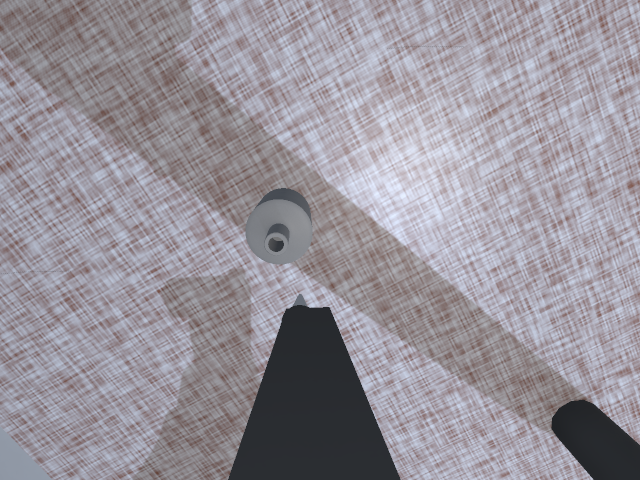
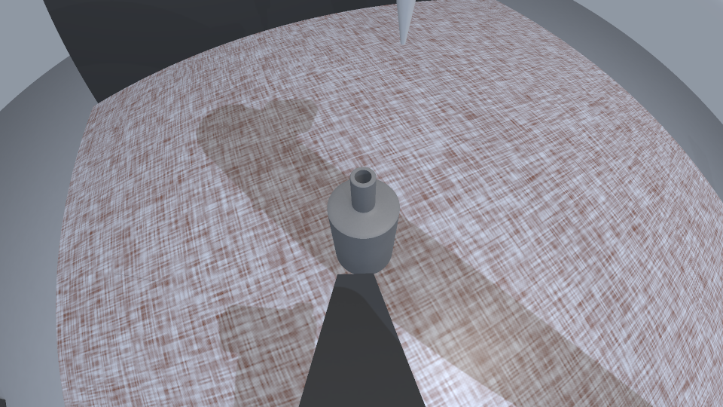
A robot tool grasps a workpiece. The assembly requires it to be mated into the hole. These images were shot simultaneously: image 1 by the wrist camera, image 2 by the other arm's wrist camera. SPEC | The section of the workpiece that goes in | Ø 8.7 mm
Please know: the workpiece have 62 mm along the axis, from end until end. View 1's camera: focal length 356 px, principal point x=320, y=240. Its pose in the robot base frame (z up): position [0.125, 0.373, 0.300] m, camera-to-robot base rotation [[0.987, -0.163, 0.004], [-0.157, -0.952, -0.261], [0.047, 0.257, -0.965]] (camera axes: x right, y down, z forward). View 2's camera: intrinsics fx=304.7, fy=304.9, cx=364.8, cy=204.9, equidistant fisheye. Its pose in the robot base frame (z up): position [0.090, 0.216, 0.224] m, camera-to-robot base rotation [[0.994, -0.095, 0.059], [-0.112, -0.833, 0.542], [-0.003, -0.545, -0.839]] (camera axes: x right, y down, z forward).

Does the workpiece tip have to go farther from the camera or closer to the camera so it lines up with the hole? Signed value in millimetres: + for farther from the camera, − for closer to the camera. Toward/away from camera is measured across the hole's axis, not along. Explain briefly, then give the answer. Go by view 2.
View 2: leading end at x=402, y=43, hole at x=363, y=176
View 1: leading end at x=300, y=296, hole at x=276, y=244
Let g be the gap along the axis, d the offset away from view 2's camera, and s the offset to the right in view 2
s ≈ 15.1 mm
In view 2 it looks 48.9 mm out along the axis: 0.62 g + 0.78 d - 0.06 s = 48.9
In view 1 it looks 17.0 mm out along the axis: 0.28 g - 0.93 d - 0.26 s = 17.0
Solving: g = 78.8 mm, d = 1.2 mm
=> -1.2
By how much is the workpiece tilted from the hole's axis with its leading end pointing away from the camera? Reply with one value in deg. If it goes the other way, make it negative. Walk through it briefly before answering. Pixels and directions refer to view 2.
Leading end at x=402, y=43
10 mm back along its center line: x=404, y=18
If it were straight, that would be at x=404, y=19
The difference has a component of 0.9 px farther from the camera
At about 1.02 px/mm, that's 0.9 / 1.02 = 0.9 mm
Its tail end leans asin(0.9 / 10) = 5° that way, so its leading end points closer to the camera
=> -5
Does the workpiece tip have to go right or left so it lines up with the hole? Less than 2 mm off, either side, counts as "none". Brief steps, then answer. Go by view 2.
Leading end at x=402, y=43, hole at x=363, y=176
Gap along the axis ≈ 78.6 mm
Pushed straight in, it lands at x=390, y=176
Its miss has a component of 27.6 px right
Scale that way ≈ 1.83 px/mm
Offset = 27.6 / 1.83 = 15.1 mm
=> left
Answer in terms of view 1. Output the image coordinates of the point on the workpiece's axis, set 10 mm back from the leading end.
x=300, y=305
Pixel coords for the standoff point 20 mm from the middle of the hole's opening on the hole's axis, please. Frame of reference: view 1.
x=273, y=254
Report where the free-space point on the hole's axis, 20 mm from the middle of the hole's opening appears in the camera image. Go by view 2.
x=362, y=151
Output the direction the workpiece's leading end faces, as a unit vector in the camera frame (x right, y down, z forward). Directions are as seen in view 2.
[0.00, 0.62, 0.79]
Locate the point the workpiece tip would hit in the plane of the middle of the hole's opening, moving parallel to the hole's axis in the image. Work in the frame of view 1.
x=301, y=242
